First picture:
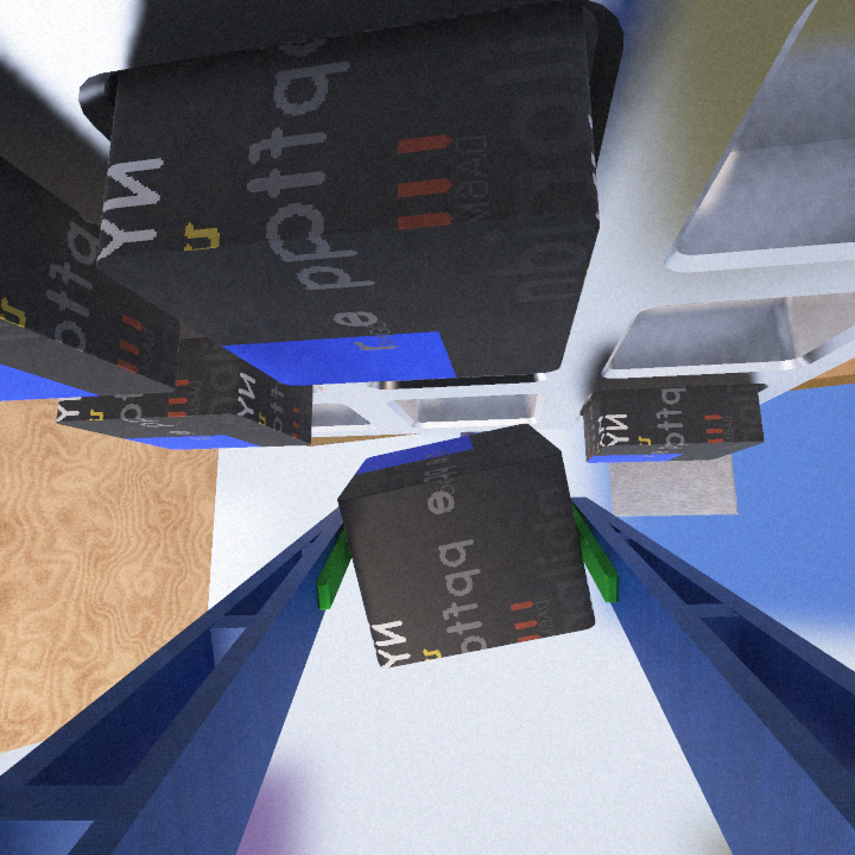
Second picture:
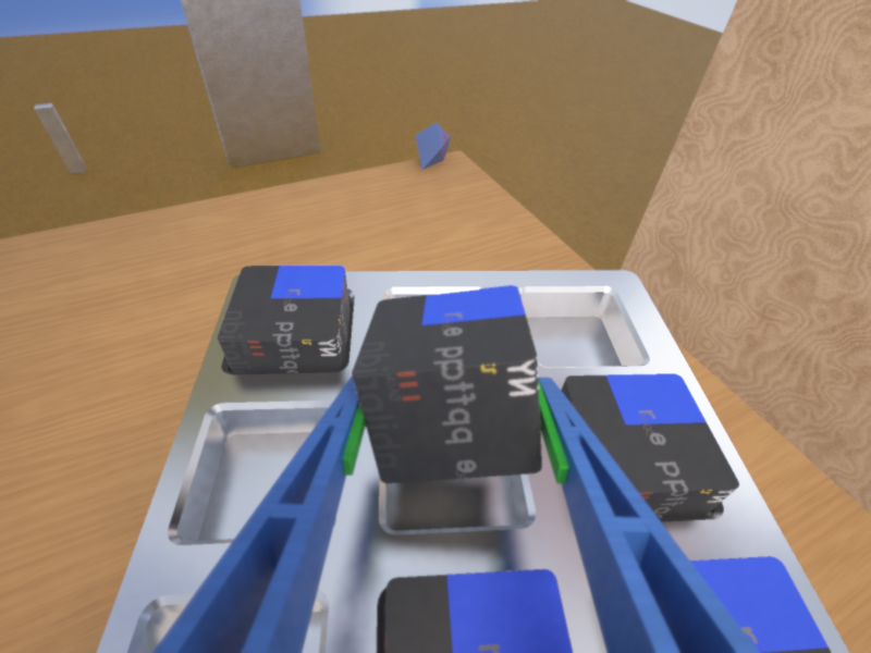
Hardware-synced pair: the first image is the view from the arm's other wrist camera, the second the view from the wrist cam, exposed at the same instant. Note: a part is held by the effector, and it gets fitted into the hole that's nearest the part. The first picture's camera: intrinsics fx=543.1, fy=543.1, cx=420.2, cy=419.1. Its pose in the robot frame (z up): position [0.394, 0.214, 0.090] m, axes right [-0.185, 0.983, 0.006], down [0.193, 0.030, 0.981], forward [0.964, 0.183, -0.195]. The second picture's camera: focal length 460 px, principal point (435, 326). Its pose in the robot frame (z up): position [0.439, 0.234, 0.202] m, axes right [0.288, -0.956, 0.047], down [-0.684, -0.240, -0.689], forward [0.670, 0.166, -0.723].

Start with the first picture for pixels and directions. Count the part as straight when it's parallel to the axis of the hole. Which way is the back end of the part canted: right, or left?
It's canted right.

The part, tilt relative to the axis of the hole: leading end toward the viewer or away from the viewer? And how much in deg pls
Toward, 18.3 deg

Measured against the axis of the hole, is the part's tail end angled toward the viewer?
No

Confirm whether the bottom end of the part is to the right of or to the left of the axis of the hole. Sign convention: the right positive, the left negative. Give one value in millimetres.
-0.5

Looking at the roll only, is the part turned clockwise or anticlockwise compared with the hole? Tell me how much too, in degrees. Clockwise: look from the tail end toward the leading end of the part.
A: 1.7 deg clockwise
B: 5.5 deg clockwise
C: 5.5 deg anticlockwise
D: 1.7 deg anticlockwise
B

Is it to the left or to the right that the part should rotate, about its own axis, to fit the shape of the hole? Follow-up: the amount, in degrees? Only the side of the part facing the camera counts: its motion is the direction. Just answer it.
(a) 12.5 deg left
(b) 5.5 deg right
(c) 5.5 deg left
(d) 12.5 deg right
c
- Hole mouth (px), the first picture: (446, 359)
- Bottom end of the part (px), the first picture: (446, 455)
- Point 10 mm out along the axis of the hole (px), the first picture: (447, 398)
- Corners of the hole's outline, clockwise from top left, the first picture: (320, 332), (552, 316), (541, 380), (376, 388)
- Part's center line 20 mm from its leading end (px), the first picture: (464, 534)
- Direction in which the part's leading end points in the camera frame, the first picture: [-0.22, -0.97, -0.11]
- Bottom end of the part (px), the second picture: (459, 424)
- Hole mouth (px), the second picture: (452, 457)
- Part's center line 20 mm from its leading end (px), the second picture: (451, 373)
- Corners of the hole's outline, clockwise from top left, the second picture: (386, 403), (507, 399), (532, 522), (384, 529)
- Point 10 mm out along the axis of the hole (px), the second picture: (454, 443)
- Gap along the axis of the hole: 24.2 mm
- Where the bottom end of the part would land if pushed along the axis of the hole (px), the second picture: (453, 460)
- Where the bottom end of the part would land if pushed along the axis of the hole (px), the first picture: (445, 358)
